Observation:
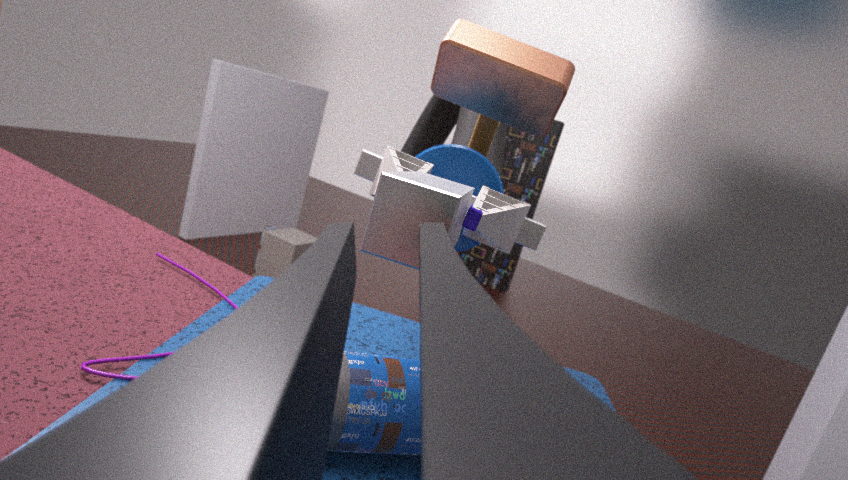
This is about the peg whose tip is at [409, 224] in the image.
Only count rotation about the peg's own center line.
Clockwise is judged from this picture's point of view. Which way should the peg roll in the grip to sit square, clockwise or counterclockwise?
clockwise
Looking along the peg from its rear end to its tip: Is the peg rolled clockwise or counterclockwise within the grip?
clockwise
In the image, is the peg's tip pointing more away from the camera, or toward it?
toward
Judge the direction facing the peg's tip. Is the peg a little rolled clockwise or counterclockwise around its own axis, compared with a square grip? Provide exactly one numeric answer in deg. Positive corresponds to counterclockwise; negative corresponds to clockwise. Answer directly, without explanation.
+6
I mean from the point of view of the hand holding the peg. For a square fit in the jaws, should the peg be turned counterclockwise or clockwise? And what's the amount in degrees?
counterclockwise, 6°
